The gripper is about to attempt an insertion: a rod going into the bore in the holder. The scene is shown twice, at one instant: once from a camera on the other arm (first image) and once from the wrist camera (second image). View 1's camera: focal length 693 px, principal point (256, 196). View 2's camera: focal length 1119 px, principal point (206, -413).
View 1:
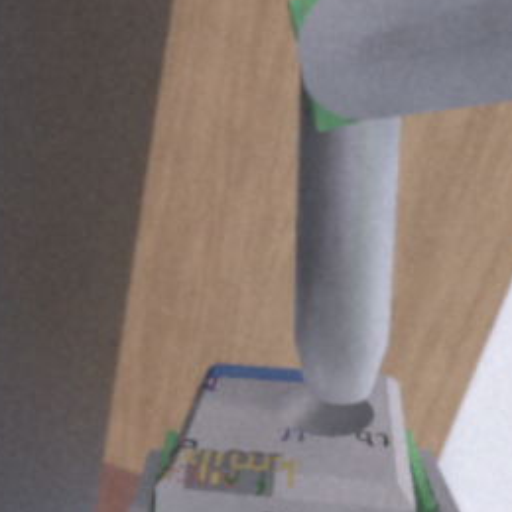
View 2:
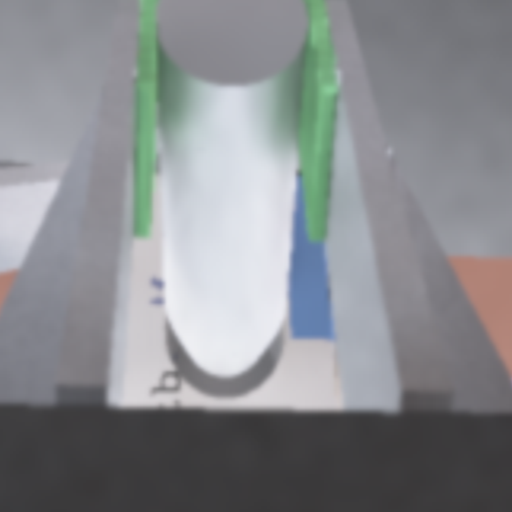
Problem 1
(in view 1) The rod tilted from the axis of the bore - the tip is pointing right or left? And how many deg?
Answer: 0°
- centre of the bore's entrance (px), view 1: (325, 409)
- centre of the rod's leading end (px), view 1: (338, 387)
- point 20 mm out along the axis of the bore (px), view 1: (329, 287)
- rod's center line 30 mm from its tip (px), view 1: (345, 195)
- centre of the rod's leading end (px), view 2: (224, 329)
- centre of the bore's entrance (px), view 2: (224, 329)
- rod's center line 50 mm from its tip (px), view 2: (230, 75)
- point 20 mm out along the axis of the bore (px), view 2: (227, 243)
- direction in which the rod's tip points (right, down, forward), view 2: [0.00, 0.84, 0.54]
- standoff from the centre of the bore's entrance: 4 mm
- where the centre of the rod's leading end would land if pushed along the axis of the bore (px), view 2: (224, 345)
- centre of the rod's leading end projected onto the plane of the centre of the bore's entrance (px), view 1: (337, 411)
